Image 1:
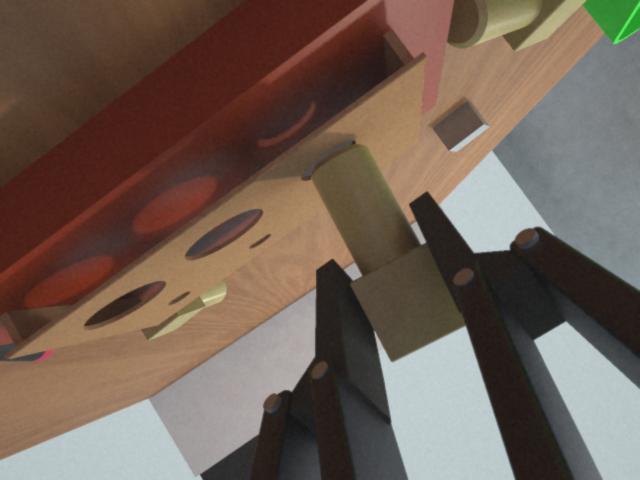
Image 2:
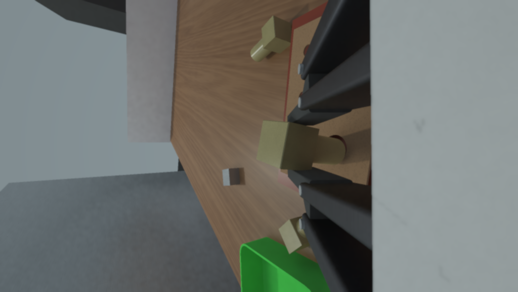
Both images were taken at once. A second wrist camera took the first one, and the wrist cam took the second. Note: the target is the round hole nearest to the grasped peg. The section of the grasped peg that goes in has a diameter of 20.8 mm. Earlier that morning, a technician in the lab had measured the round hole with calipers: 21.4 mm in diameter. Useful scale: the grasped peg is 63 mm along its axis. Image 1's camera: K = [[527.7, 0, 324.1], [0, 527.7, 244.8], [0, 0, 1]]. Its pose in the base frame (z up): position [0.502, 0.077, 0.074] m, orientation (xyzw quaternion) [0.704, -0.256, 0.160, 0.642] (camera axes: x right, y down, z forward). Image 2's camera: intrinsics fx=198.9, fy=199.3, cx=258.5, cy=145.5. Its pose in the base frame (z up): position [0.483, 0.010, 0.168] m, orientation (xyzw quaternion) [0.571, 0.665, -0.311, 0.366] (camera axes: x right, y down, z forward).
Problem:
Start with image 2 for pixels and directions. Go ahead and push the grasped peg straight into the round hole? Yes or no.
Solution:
No. Swing the grasped peg's back end 7 degrees down in the image, pivoting on its tip. Shift the grasped peg 3 mm up in the image and 1 mm farther from the camera. Then push it straight in.
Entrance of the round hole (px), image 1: (328, 161)
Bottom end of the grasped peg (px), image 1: (336, 158)
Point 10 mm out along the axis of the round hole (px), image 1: (345, 186)
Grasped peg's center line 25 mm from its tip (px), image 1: (373, 227)
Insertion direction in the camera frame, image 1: [-0.56, -0.82, 0.12]
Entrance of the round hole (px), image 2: (334, 148)
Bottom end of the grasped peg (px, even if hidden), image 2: (335, 151)
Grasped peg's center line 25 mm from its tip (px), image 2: (313, 148)
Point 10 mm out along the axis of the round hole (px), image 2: (326, 148)
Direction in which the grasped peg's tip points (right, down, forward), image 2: [0.84, 0.11, 0.54]
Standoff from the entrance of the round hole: 1 mm
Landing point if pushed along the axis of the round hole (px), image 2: (335, 151)
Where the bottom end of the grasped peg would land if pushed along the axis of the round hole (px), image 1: (334, 155)
